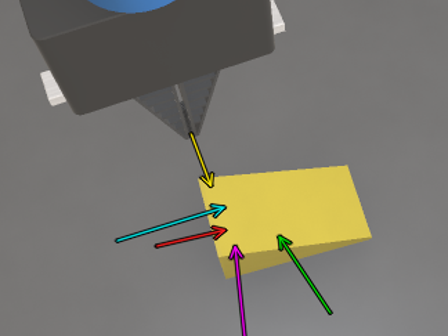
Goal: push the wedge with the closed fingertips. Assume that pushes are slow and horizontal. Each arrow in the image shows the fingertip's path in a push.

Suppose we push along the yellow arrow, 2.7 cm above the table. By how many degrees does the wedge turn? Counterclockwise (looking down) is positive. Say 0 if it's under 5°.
6

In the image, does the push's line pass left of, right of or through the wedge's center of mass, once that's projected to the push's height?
Left of it

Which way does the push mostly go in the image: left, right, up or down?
down

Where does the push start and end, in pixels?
From [191, 133] to [210, 185]
